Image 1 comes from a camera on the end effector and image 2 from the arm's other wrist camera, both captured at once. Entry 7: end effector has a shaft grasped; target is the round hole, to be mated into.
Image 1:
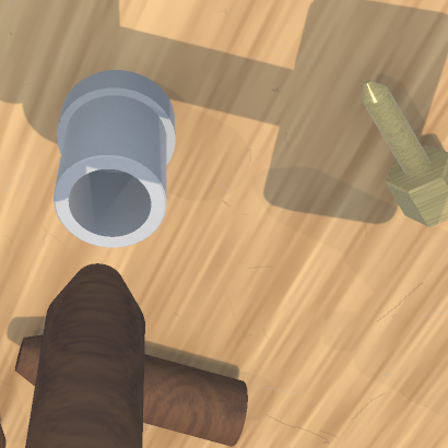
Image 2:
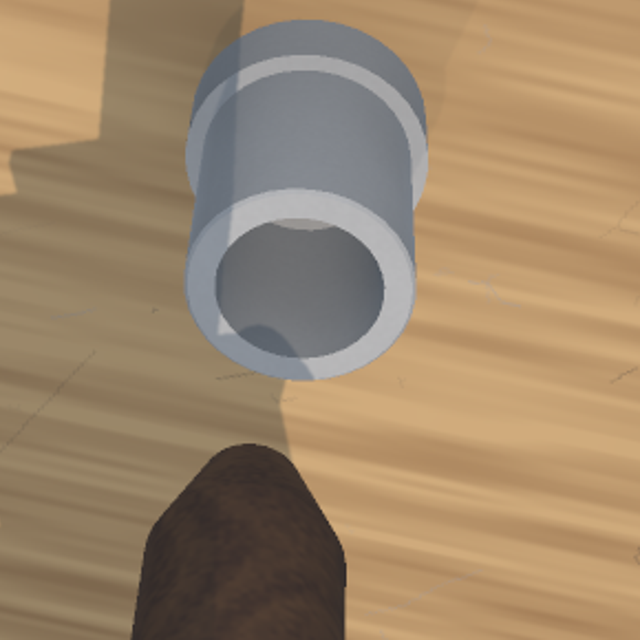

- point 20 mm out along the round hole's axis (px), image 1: (103, 265)
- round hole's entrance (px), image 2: (299, 289)
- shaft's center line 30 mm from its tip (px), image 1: (87, 413)
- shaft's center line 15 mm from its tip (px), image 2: (241, 602)
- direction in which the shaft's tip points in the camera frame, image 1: [0.08, -0.44, 0.90]
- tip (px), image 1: (98, 282)

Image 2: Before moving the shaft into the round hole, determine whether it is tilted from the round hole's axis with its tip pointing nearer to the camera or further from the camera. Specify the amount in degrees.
0 deg

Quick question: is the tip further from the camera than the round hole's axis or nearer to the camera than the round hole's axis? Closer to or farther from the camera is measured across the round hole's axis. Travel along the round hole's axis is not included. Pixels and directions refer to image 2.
further

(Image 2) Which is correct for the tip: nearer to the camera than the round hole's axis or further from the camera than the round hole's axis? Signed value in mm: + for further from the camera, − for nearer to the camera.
1.0
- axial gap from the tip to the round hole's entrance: 29.2 mm
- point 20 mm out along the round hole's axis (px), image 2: (292, 412)
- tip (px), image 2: (251, 482)
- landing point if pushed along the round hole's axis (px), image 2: (266, 294)
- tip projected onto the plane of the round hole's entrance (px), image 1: (108, 190)
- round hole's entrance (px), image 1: (109, 203)

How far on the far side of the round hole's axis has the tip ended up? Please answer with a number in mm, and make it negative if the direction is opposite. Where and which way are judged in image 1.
-3.5

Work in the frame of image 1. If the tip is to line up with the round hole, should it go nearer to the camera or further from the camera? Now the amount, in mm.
further, 3.5 mm
